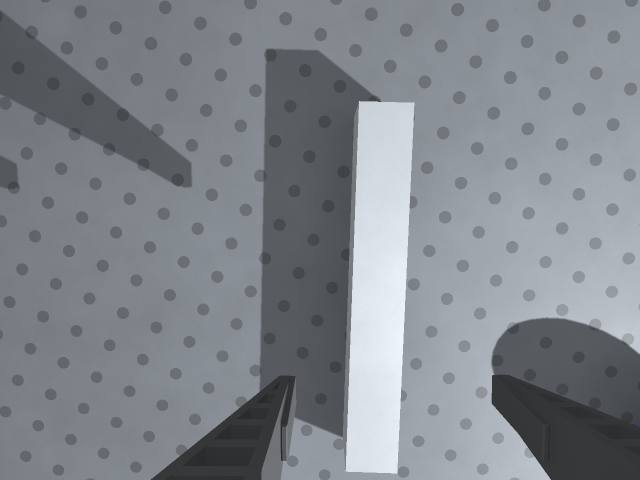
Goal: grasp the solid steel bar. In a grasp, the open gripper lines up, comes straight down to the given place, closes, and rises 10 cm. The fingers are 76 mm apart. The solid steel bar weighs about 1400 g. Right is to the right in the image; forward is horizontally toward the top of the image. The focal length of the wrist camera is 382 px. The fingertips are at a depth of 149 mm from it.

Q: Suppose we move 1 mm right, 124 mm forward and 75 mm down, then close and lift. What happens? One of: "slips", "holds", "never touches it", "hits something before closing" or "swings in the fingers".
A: swings in the fingers

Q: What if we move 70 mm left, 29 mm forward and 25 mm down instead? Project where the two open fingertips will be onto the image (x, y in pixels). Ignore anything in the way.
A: [144, 301] and [312, 300]

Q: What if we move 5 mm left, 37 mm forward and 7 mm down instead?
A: [284, 291] and [474, 290]
